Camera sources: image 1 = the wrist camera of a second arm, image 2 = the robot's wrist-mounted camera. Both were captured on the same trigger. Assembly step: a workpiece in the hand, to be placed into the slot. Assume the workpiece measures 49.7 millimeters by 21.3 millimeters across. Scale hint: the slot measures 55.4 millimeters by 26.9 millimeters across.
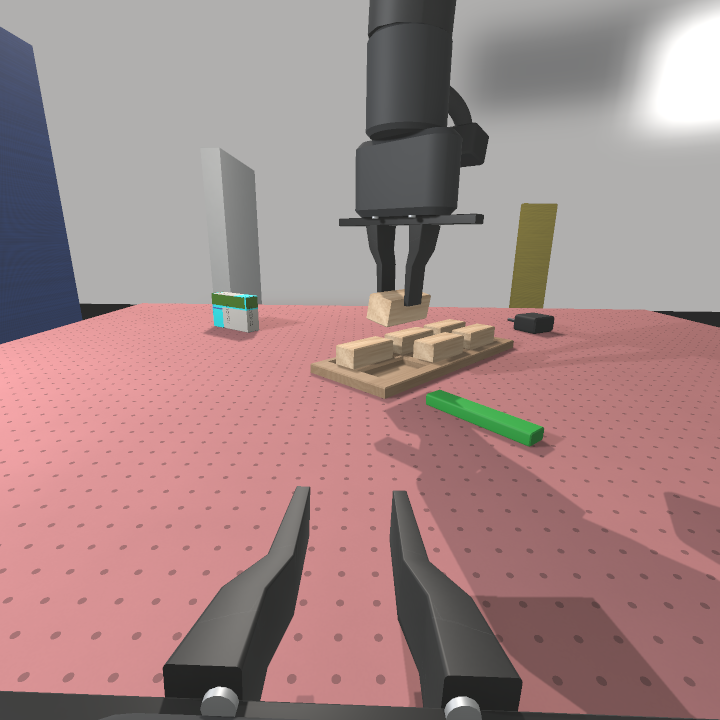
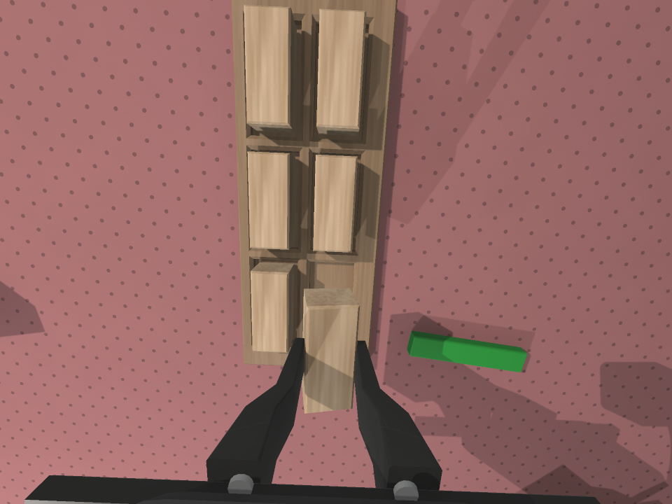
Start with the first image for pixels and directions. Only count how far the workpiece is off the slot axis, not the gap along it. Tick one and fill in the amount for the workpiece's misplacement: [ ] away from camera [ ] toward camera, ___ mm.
Away from camera, 3 mm
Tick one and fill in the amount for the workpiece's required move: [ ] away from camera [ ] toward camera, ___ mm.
Toward camera, 3 mm
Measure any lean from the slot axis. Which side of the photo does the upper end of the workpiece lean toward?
The right.
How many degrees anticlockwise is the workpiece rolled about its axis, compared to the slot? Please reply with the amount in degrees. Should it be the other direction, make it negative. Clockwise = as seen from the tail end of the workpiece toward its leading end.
0
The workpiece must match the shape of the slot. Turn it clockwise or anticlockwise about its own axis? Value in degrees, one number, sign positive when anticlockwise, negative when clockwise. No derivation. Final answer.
0
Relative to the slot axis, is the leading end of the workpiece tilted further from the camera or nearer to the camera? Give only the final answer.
further
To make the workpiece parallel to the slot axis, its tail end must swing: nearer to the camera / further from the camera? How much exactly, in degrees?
7 degrees further
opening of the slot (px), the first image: (395, 366)
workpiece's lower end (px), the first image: (397, 318)
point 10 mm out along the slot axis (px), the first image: (396, 355)
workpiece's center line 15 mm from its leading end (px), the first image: (400, 300)
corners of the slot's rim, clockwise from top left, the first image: (360, 370), (403, 357), (428, 363), (386, 378)
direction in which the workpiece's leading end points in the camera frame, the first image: [-0.14, 0.90, 0.41]
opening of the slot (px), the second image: (330, 306)
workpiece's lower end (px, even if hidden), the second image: (324, 336)
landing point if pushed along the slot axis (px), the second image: (327, 303)
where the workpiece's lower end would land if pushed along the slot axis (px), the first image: (395, 365)
